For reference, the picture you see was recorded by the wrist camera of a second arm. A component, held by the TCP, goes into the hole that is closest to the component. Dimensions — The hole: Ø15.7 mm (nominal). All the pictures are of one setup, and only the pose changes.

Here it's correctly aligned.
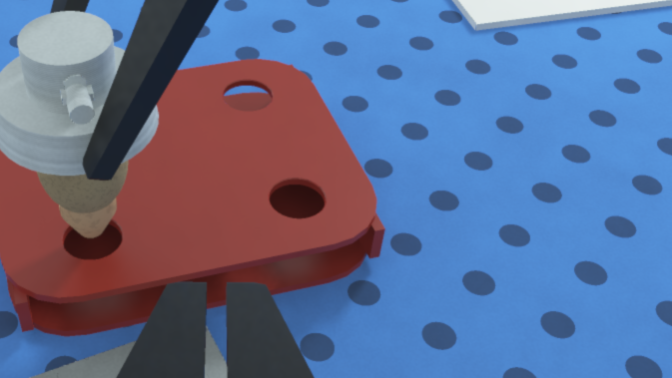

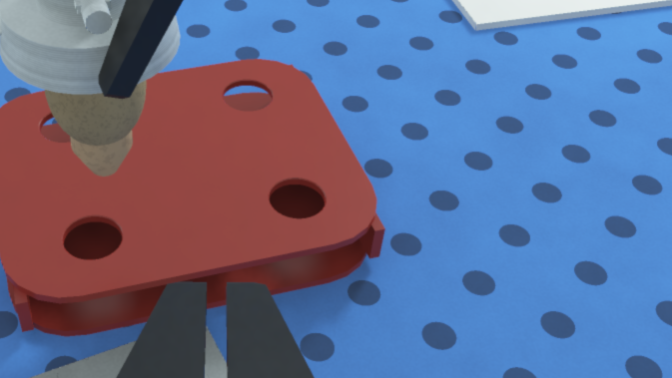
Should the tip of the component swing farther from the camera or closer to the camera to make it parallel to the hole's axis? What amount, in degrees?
0 deg

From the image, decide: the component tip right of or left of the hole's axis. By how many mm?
Right, 5.2 mm

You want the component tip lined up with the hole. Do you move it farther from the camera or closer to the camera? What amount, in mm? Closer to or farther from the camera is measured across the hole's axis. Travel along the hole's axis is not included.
Farther, 2.3 mm
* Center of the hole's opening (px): (92, 237)
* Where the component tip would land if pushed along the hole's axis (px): (113, 240)

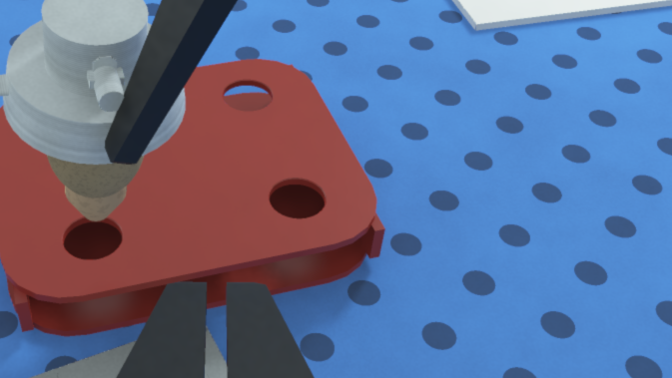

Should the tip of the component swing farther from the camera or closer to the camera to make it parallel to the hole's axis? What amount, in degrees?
Closer, 5 deg

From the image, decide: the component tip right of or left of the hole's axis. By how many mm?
Right, 1.7 mm

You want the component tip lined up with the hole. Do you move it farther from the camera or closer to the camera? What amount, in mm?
Farther, 8.6 mm
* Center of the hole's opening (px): (92, 237)
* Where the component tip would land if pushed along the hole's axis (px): (102, 260)

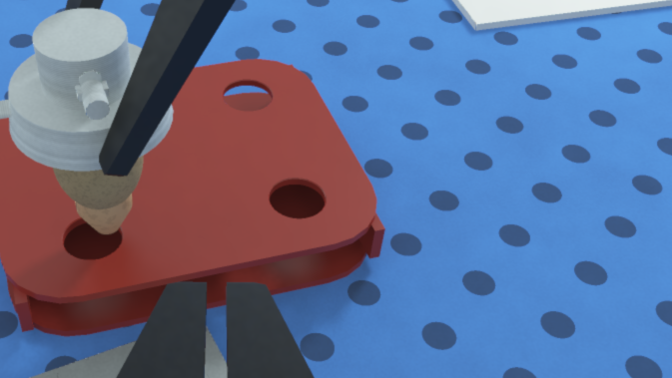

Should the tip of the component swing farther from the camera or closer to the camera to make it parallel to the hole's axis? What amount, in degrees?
0 deg

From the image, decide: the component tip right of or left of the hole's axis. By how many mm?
Right, 4.3 mm

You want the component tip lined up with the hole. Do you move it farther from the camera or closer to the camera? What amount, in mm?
Closer, 0.8 mm
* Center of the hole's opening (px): (92, 237)
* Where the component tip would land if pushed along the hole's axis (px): (108, 232)

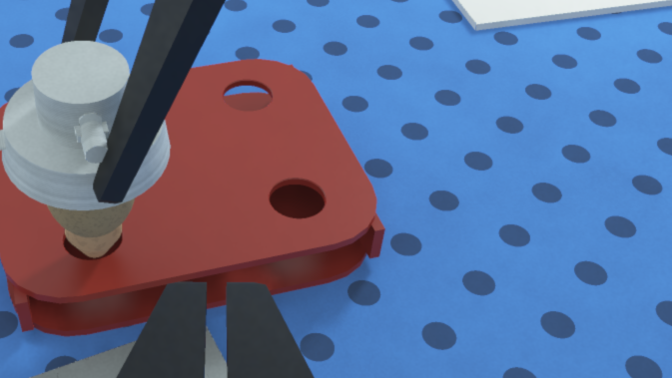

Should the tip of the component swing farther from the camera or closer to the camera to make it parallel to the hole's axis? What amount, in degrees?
Closer, 4 deg

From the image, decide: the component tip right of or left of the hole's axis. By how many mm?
Right, 0.3 mm

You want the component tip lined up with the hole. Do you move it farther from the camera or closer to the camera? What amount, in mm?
Farther, 4.3 mm
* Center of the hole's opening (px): (92, 237)
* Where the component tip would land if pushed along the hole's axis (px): (95, 248)
